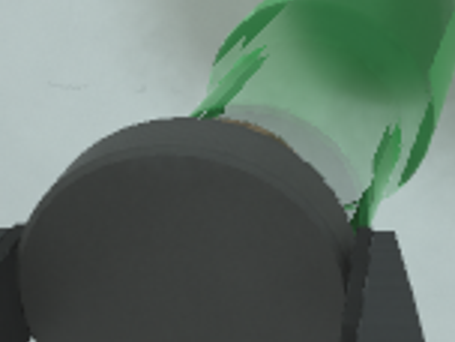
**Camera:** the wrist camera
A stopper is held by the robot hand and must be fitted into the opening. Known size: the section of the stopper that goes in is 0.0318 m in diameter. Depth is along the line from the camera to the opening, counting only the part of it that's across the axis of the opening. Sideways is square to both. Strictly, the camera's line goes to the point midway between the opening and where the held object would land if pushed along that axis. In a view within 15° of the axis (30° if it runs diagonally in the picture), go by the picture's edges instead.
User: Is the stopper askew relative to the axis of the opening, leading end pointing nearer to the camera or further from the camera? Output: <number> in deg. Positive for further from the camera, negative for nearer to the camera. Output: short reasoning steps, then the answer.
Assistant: If it were straight, the stopper would be seen about 38° from end-on
It's seen about 32° from end-on
Its rear end leans 38 - 32 = 6° nearer to the camera, so its leading end points further from the camera
Answer: +6
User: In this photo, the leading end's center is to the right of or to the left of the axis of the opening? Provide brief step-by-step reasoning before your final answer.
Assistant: Leading end at (228, 198), opening at (261, 202)
Gap along the axis ≈ 2.4 mm
Pushed straight in, it lands at (233, 191)
Its miss has a component of 29.4 px to the left
Scale that way ≈ 6.21 px/mm
Offset = 29.4 / 6.21 = 4.7 mm
Answer: left
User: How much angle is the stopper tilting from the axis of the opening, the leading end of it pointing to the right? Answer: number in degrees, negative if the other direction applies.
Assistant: -6
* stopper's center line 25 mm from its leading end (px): (187, 292)
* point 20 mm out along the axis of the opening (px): (214, 277)
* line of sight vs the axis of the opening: 37°
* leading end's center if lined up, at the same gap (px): (256, 210)
